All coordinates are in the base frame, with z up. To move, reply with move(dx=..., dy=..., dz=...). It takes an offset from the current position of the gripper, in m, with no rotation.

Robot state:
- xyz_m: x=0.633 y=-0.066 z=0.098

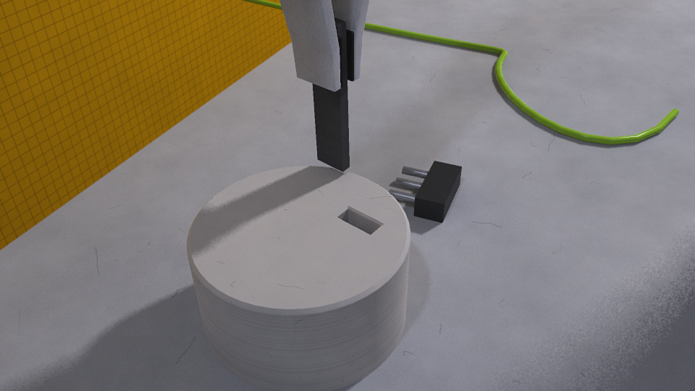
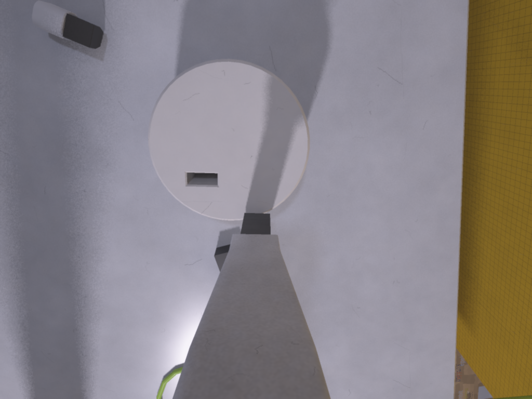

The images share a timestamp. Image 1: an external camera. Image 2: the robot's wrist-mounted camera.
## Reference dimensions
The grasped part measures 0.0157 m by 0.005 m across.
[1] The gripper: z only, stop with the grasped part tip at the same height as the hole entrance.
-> move(dx=0.000, dy=0.000, dz=-0.002)
